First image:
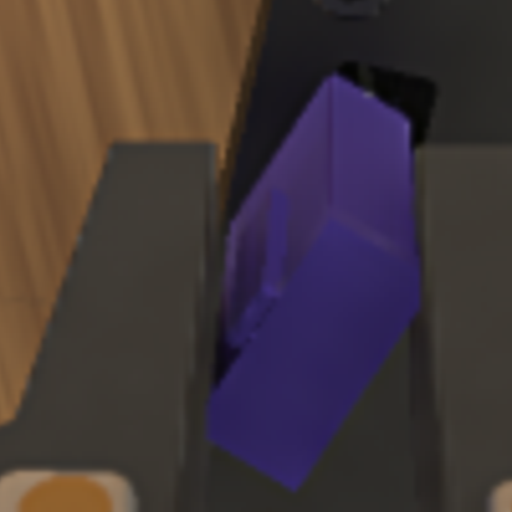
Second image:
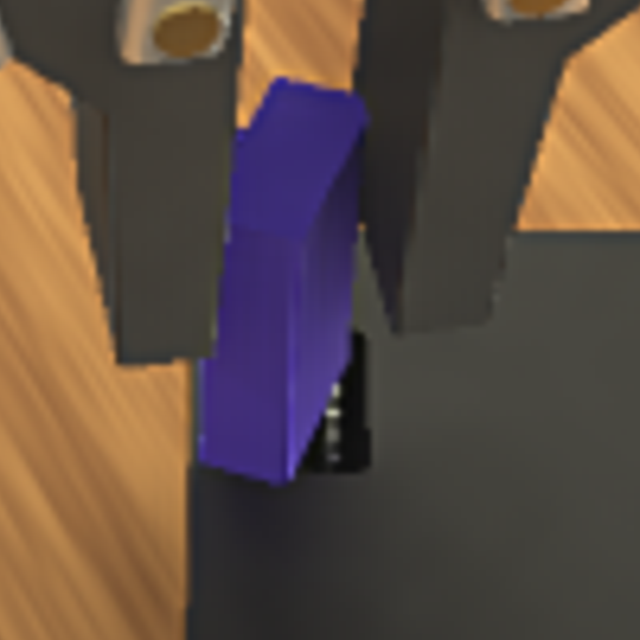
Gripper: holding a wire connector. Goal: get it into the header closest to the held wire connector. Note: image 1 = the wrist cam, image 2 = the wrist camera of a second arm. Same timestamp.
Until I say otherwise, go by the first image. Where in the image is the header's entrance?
(366, 165)
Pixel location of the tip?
(319, 174)
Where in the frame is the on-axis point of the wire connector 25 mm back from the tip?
(313, 342)
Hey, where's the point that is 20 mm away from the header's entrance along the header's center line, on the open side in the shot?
(370, 292)
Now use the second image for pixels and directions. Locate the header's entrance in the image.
(317, 399)
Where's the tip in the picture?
(273, 411)
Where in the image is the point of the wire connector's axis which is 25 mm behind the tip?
(287, 173)
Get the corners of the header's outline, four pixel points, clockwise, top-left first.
(266, 329), (366, 330), (370, 473), (267, 471)
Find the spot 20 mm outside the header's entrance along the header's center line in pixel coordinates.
(331, 212)
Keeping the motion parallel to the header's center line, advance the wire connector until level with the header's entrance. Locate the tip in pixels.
(273, 412)
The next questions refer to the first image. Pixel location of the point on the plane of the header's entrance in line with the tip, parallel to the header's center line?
(319, 173)
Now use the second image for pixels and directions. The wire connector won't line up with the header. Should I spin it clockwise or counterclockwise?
Spin it 19.4° counterclockwise.
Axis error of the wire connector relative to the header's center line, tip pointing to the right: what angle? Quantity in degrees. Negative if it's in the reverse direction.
0.0
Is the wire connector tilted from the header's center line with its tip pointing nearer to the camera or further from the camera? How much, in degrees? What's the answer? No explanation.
0.0°
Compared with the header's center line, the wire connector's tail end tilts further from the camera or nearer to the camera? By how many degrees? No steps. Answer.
0.0°
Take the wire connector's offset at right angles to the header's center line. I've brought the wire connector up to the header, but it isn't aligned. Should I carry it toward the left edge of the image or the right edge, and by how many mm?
The right edge, 3 mm
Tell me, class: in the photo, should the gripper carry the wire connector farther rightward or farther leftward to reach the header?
It should carry it farther rightward.
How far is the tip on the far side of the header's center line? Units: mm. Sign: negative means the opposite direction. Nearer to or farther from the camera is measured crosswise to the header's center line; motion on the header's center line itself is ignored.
-2
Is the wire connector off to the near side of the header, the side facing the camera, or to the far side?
near
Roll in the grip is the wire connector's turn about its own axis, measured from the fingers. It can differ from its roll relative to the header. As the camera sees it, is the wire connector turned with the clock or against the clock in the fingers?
with
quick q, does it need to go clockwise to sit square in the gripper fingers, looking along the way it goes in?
no
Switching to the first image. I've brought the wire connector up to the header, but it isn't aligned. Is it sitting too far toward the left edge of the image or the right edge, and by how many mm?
The left edge, 4 mm
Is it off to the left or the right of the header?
left
